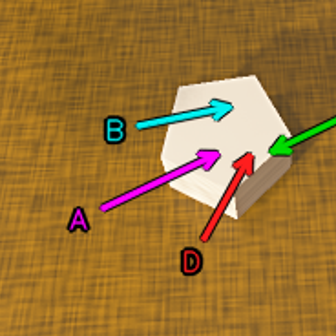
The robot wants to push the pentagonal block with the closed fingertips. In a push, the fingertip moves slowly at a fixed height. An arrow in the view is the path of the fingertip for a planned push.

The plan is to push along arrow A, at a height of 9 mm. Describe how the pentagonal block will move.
It slides along with almost no turn.
